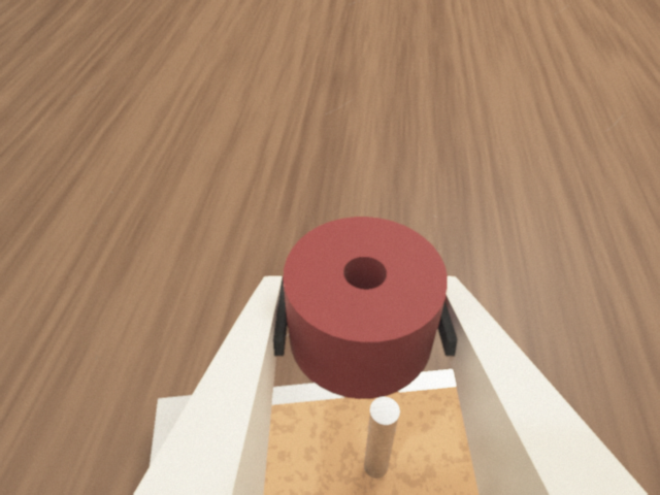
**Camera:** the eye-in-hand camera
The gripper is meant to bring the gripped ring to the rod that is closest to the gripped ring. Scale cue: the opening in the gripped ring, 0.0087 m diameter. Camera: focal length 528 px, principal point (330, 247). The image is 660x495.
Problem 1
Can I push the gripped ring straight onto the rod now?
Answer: No. Move the gripped ring 8 mm right and 1 mm towards the camera. Then slide it straight on.
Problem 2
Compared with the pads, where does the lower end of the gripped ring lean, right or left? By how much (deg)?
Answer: 0°
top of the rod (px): (384, 410)
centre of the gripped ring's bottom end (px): (360, 334)
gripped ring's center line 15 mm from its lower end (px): (363, 293)
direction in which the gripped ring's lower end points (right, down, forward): [0.00, 0.69, 0.73]
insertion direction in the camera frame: [0.00, 0.69, 0.72]
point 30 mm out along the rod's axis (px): (394, 349)
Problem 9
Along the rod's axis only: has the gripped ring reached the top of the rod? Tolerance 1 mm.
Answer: no
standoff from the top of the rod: 32 mm
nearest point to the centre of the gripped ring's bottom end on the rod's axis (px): (395, 344)
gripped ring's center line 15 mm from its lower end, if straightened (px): (363, 293)
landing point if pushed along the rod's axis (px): (355, 401)
